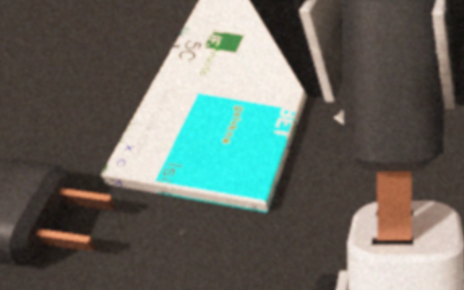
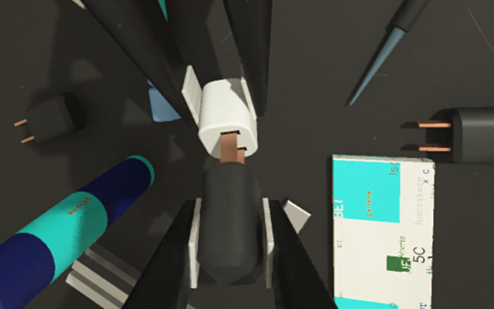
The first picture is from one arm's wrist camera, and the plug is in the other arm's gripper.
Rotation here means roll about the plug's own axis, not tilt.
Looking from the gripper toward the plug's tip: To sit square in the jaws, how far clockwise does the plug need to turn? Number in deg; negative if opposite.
13.7

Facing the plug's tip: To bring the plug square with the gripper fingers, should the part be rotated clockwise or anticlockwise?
Anticlockwise

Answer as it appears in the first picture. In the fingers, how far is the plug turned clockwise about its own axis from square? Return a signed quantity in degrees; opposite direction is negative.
-13.7

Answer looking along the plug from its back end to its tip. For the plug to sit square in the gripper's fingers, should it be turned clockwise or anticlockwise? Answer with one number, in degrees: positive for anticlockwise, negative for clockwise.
-13.7
